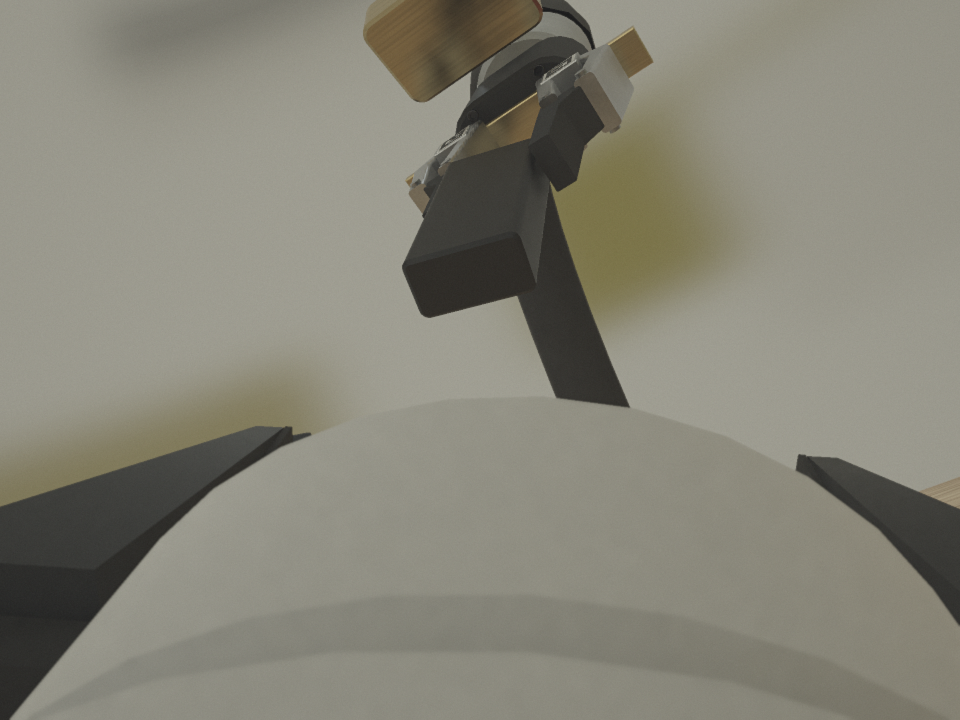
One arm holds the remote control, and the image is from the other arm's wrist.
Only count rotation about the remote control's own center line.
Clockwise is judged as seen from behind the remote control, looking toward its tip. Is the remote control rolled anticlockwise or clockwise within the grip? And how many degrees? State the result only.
anticlockwise, 16 degrees
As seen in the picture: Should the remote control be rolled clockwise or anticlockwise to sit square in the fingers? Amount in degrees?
anticlockwise, 16 degrees
